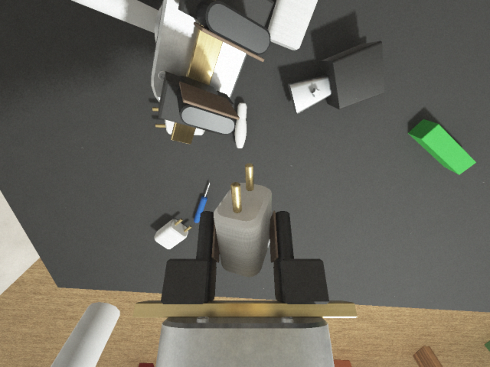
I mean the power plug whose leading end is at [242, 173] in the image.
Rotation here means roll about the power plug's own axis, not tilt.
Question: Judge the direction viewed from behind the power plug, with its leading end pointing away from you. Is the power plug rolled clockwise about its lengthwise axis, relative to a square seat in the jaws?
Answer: no
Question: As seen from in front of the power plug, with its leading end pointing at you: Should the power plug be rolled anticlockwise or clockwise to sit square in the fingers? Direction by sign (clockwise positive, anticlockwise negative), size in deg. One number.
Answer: -20
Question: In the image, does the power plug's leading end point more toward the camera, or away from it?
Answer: toward
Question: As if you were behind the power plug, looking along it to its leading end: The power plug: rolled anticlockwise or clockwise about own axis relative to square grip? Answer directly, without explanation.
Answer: anticlockwise
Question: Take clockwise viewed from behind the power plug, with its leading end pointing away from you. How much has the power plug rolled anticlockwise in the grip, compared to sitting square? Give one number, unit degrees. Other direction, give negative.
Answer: 20
